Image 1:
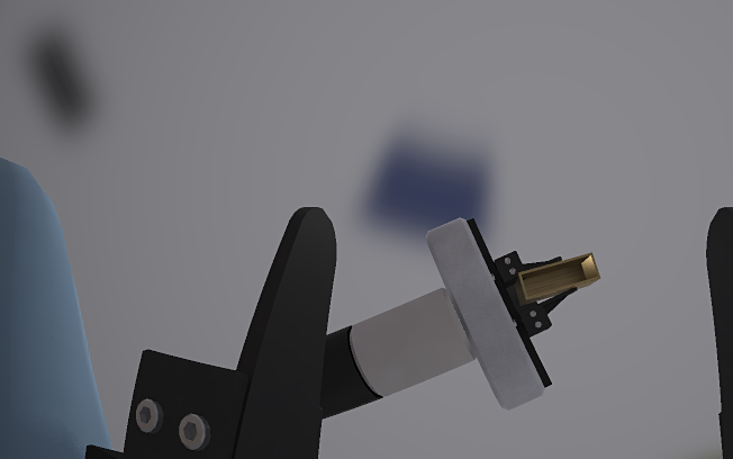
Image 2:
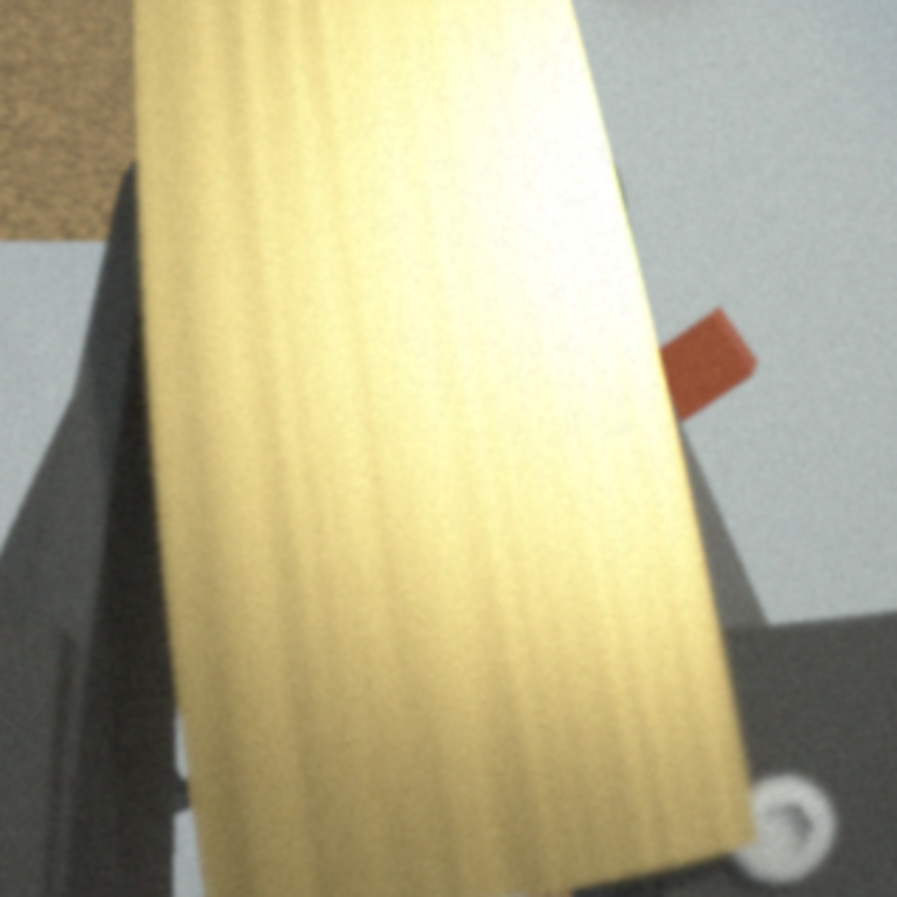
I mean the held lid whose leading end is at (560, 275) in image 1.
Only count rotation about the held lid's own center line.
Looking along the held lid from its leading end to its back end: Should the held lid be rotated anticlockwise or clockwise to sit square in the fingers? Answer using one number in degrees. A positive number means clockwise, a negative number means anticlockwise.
-8
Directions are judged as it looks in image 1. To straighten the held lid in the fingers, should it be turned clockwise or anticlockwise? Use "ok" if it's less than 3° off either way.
Anticlockwise
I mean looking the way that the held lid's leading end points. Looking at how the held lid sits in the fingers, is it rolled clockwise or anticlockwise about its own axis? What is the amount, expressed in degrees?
Anticlockwise, 8°
